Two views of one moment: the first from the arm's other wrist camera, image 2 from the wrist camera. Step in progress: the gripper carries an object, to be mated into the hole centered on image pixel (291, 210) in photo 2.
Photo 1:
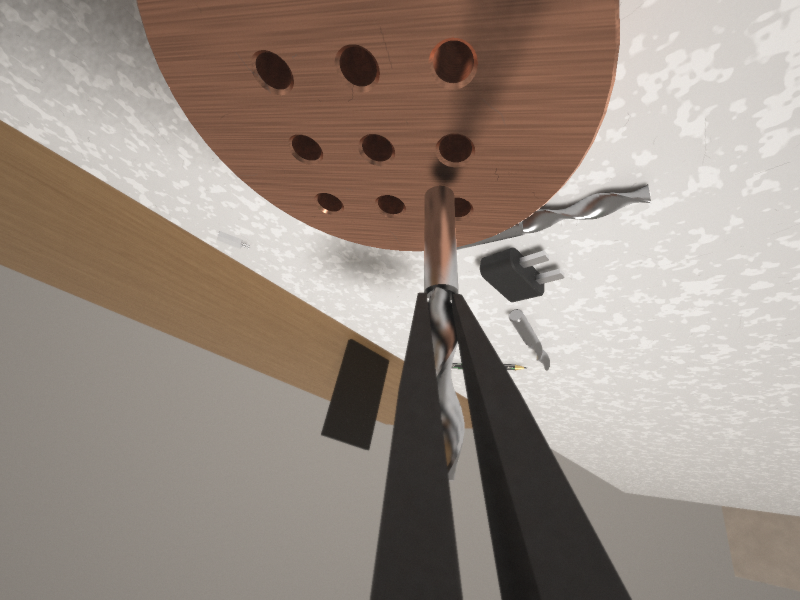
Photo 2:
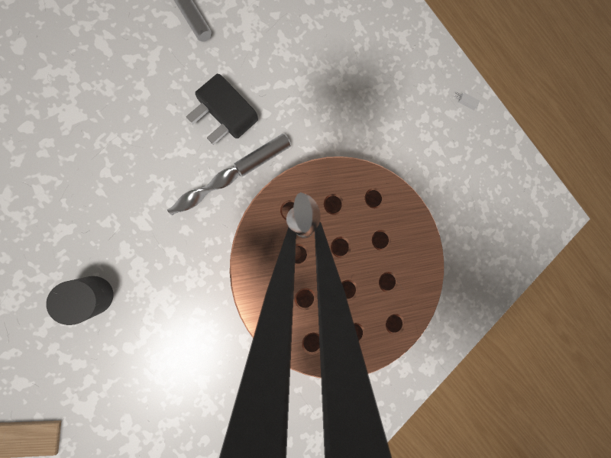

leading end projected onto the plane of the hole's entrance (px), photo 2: [303, 229]
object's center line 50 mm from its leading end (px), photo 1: [441, 297]
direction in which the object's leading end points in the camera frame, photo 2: [0.00, 0.05, 1.00]
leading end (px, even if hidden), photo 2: [304, 229]
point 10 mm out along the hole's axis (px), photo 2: [292, 209]
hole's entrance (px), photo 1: [456, 209]
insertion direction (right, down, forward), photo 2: [-0.16, 0.04, 0.99]

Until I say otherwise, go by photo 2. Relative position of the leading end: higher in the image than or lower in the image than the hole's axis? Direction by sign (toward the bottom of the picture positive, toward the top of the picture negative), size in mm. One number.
13.7

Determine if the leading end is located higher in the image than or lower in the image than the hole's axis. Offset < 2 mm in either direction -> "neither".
lower
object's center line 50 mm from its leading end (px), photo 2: [304, 224]
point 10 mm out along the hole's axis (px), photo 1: [453, 226]
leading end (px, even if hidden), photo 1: [439, 194]

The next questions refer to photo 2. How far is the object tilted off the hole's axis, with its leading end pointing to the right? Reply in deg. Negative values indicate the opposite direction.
9

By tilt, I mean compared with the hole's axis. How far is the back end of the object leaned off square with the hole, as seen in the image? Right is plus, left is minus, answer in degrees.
-9°
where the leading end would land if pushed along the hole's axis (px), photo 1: [441, 184]

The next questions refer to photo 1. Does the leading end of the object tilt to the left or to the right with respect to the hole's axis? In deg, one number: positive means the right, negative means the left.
-9

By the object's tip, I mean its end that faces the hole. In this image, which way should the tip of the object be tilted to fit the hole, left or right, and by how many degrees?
Right, 9 degrees
